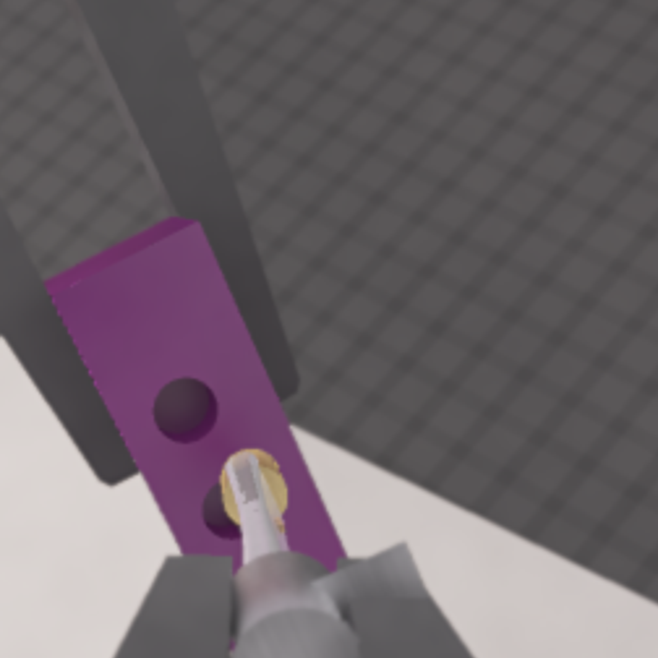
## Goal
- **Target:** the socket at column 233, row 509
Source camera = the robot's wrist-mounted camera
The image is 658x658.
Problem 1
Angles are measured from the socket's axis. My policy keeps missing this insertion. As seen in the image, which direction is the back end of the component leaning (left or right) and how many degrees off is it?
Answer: Left, 9 degrees

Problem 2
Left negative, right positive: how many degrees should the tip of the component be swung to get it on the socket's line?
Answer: -9°

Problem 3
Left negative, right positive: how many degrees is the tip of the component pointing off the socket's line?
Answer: 9°

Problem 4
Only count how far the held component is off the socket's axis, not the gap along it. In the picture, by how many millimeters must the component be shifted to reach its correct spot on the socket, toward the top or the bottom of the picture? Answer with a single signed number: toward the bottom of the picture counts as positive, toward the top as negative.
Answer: +7 mm

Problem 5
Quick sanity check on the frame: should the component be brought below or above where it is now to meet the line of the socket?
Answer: Below

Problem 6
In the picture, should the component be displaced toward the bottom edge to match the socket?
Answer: Yes
